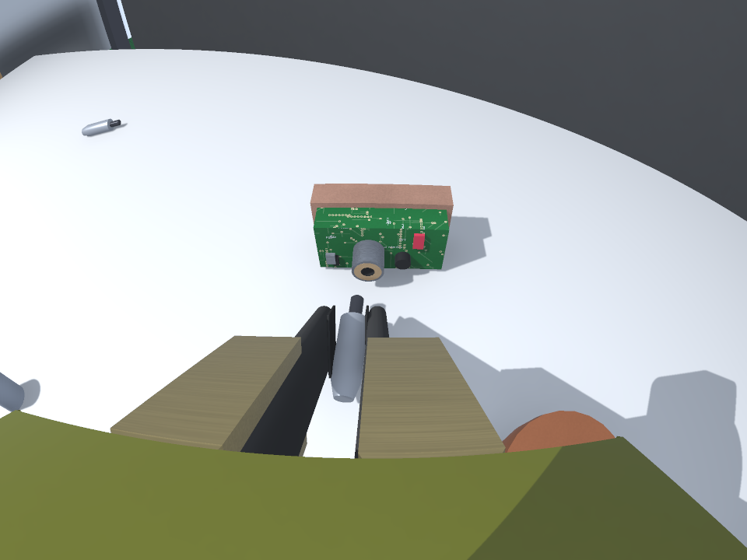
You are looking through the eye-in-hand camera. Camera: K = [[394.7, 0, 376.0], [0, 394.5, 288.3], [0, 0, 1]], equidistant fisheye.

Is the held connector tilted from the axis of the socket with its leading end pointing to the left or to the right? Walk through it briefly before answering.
Leading end at [357, 297]
30 mm back along its center line: [348, 362]
If it were straight, that would be at [353, 363]
The difference has a component of 5.1 px to the left
At about 2.66 px/mm, that's 5.1 / 2.66 = 1.9 mm
Its tail end leans asin(1.9 / 30) = 4° that way, so its leading end points to the right
Final answer: Right
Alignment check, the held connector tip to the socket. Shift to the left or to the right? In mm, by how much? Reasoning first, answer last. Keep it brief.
Leading end at [357, 297], socket at [367, 271]
Gap along the axis ≈ 10.3 mm
Pushed straight in, it lands at [358, 277]
Its miss has a component of 8.5 px to the left
Scale that way ≈ 2.35 px/mm
Offset = 8.5 / 2.35 = 3.6 mm
Final answer: Right, 3.6 mm
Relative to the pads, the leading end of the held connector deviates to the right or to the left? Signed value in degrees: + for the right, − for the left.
5
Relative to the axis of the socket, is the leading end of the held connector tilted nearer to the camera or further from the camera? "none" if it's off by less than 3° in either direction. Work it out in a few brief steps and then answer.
If it were straight, the held connector would be seen about 56° from end-on
It's seen about 56° from end-on
Its tail end leans 56 - 56 = 0°
Final answer: none
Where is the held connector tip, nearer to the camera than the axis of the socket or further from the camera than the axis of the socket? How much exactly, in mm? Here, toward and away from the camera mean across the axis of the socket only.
Further, 4.4 mm
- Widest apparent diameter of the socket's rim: 14 px
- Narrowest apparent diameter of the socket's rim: 8 px
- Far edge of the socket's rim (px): [367, 276]
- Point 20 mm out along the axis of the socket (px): [365, 312]
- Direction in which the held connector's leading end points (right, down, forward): [0.09, -0.80, 0.59]
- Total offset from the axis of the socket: 5.7 mm
